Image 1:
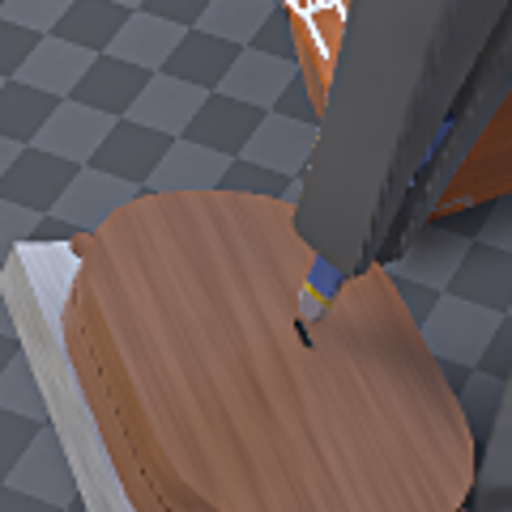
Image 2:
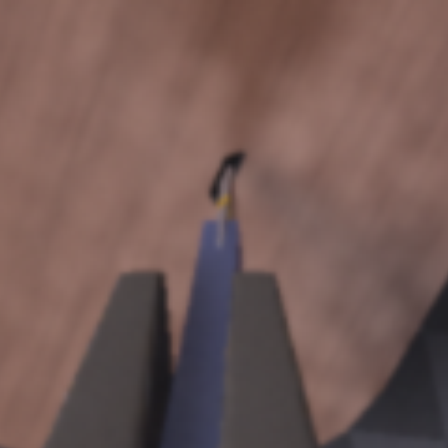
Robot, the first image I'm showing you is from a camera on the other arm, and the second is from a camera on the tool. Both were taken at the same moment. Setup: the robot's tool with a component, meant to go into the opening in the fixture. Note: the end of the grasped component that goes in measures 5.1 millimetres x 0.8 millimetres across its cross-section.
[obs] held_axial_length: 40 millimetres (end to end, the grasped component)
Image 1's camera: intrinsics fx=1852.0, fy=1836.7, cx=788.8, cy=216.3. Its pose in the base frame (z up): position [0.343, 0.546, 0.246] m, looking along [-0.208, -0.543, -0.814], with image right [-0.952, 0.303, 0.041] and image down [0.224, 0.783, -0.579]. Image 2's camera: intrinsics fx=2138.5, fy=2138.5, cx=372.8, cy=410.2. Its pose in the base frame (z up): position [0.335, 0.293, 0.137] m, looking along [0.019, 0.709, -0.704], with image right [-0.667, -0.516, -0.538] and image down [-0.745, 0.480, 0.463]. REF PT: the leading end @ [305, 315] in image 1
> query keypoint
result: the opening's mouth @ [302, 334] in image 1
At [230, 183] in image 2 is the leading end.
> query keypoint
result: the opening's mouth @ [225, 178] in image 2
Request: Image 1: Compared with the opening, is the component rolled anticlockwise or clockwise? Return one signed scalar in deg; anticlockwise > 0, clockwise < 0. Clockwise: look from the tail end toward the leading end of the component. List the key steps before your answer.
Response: Across its leading end, its midline runs from [297, 307] to [313, 323]
Matched to the opening, that would run from [301, 306] to [309, 324]
So it's rolled about 24° anticlockwise
Final answer: 24

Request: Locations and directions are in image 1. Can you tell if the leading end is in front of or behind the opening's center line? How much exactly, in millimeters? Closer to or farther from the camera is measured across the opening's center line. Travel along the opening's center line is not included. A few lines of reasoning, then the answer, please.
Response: Image 1: leading end at [305, 315], opening at [302, 334]
Image 2: leading end at [230, 183], opening at [225, 178]
Let g be the gap along the axis, d the offset away from image 1's camera, and s the offset to the right in image 1
s ≈ -0.9 mm
In image 1 it looks 2.4 mm out along the axis: 0.75 g + 0.66 d = 2.4
In image 2 it looks 0.4 mm out along the axis: 0.66 g - 0.42 d + 0.62 s = 0.4
Solving: g = 2.2 mm, d = 1.2 mm
Final answer: 1.2 mm behind

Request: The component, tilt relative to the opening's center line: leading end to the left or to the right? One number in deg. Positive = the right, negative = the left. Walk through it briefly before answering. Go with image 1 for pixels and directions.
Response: Leading end at [305, 315]
10 mm back along its center line: [333, 266]
If it were straight, that would be at [333, 266]
The difference has a component of 0.0 px to the right
At about 7.56 px/mm, that's 0.0 / 7.56 = 0.0 mm
Its tail end leans asin(0.0 / 10) = 0° that way
Final answer: 0
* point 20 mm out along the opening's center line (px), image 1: [359, 234]
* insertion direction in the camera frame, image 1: [-0.51, 0.70, 0.51]
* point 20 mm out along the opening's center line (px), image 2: [200, 376]
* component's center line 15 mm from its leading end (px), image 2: [213, 332]
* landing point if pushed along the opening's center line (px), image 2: [233, 163]
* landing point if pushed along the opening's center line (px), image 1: [299, 326]

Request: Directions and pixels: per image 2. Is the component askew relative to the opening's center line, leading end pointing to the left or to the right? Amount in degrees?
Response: 0°
